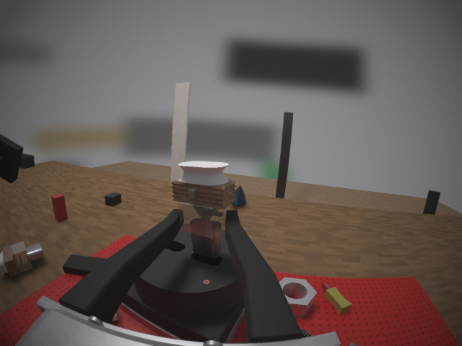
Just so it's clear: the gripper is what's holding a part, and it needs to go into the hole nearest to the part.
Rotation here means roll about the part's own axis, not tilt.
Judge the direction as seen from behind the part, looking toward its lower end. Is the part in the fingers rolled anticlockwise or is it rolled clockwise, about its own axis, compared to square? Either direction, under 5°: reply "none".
clockwise

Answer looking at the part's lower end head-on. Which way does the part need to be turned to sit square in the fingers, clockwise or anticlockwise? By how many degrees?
clockwise, 22°
